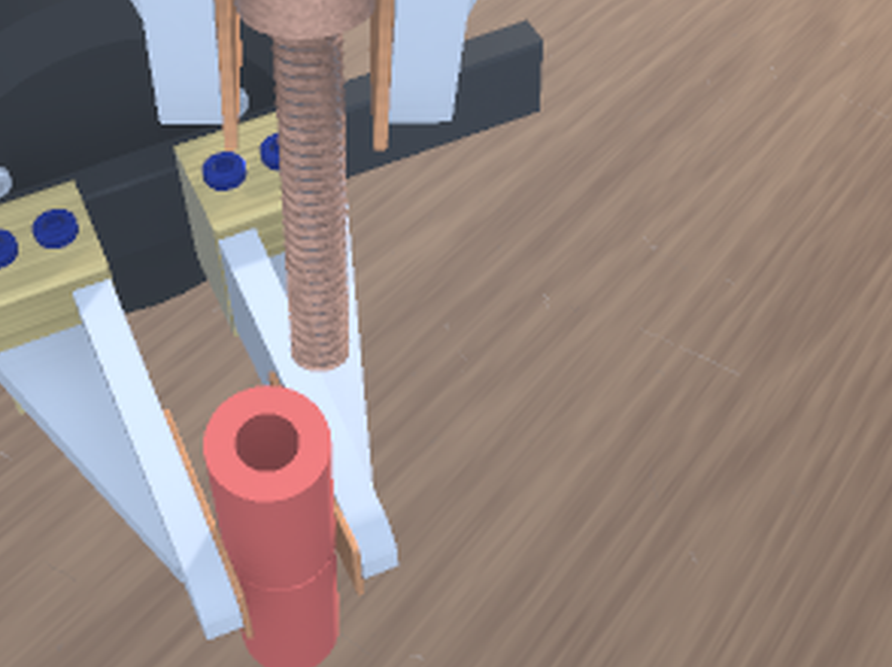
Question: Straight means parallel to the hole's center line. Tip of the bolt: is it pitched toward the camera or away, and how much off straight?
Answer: Toward, 17°
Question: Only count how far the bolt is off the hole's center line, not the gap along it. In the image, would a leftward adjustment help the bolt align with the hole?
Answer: Yes
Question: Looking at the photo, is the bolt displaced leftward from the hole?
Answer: No
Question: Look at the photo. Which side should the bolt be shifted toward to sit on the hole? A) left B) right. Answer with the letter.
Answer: A
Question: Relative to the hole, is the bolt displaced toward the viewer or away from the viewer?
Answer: Toward the viewer
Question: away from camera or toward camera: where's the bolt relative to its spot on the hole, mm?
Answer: toward camera, 5.6 mm
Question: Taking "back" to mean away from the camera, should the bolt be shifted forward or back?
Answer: back
